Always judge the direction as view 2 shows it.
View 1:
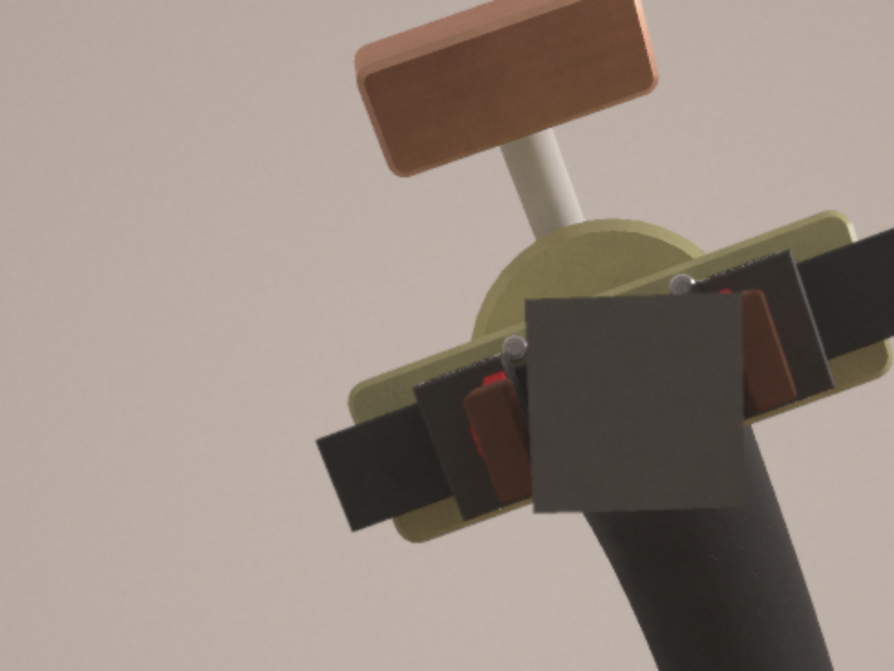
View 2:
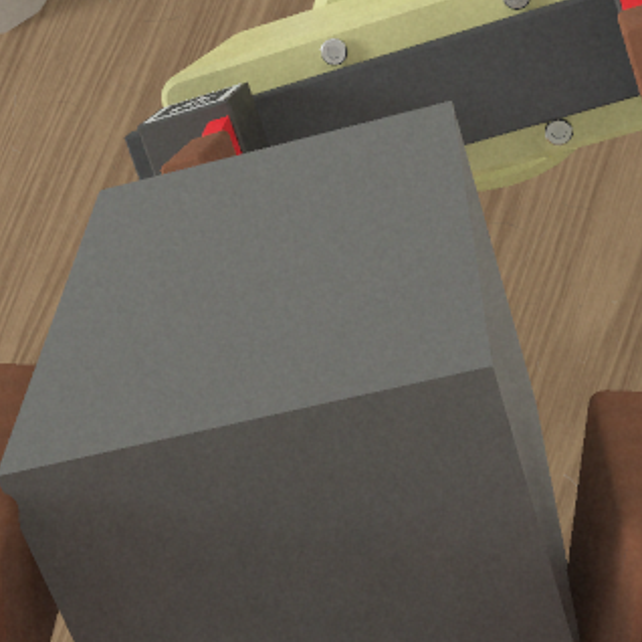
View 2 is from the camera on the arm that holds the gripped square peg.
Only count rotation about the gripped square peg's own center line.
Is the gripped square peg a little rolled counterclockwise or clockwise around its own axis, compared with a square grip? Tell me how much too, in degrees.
Counterclockwise, 18 degrees
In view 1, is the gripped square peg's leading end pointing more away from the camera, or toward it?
Toward
